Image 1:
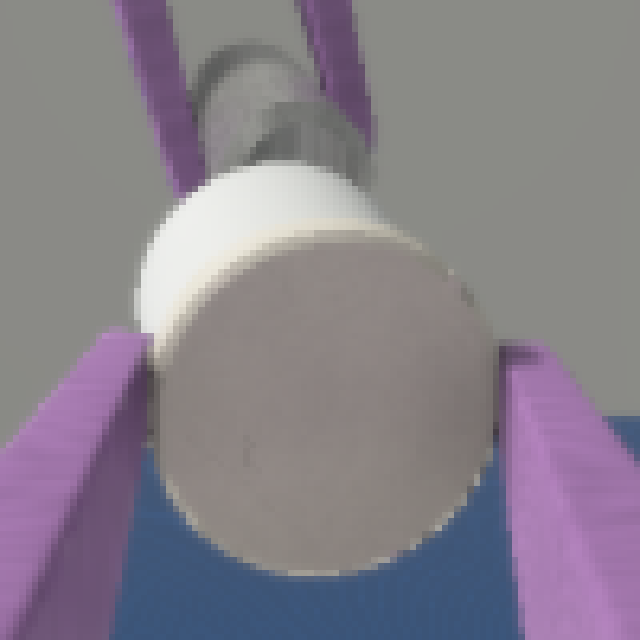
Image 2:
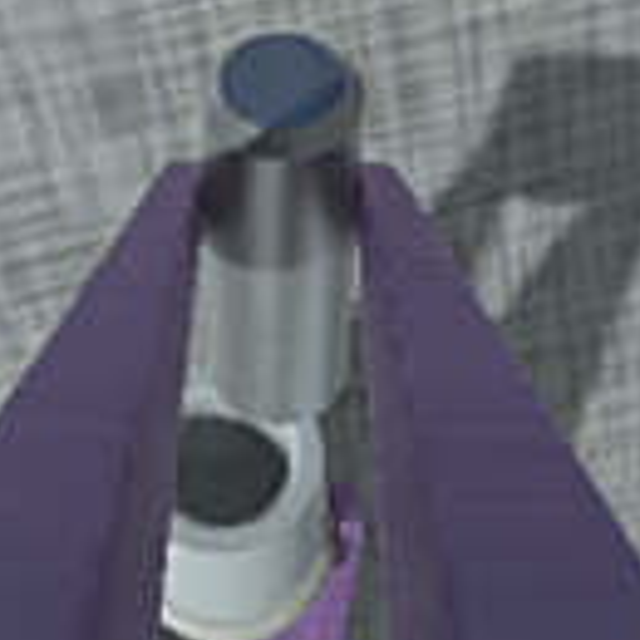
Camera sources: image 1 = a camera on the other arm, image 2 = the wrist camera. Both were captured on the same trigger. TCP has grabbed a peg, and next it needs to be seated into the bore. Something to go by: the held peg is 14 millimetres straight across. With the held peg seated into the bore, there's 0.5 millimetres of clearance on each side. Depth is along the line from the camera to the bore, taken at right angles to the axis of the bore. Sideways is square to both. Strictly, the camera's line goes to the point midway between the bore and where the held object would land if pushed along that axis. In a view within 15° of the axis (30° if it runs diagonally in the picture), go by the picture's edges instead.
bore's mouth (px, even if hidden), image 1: (275, 296)
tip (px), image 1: (299, 180)
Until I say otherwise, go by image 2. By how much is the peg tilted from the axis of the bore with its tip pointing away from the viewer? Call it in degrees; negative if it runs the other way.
-4
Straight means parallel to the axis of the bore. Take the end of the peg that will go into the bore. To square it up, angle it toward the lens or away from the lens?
Away from the lens
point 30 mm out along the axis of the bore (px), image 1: (224, 193)
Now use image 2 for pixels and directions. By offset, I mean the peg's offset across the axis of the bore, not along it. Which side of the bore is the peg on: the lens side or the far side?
the lens side
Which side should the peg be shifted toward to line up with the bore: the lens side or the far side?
the far side
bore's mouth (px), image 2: (223, 454)
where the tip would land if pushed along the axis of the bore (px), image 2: (280, 469)
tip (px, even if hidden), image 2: (277, 370)
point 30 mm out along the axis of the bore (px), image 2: (212, 321)
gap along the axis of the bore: 23.2 mm
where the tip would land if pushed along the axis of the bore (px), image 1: (348, 258)
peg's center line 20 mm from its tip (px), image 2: (279, 251)
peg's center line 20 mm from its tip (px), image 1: (273, 141)
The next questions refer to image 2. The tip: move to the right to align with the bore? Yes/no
no
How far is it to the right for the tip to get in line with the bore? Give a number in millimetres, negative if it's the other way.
-6.1
